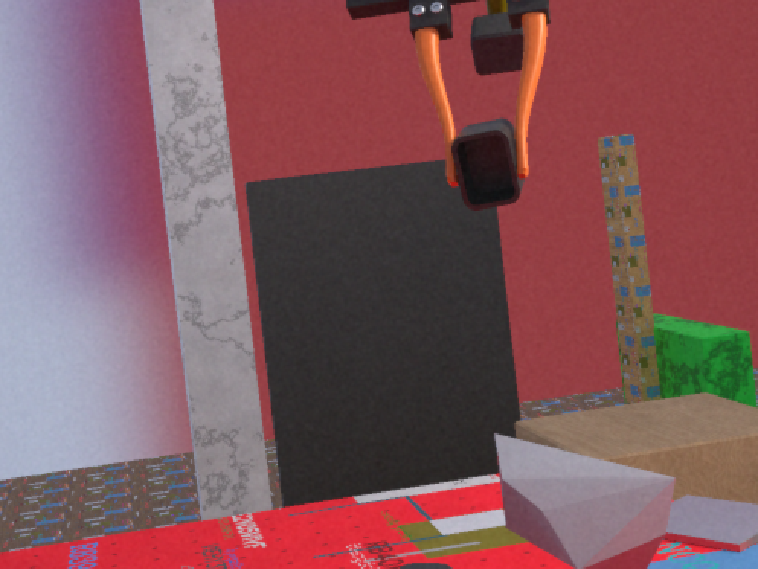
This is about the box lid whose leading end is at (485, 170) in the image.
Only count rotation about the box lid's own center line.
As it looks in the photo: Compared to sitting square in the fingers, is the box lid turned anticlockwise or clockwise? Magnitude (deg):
5 deg anticlockwise
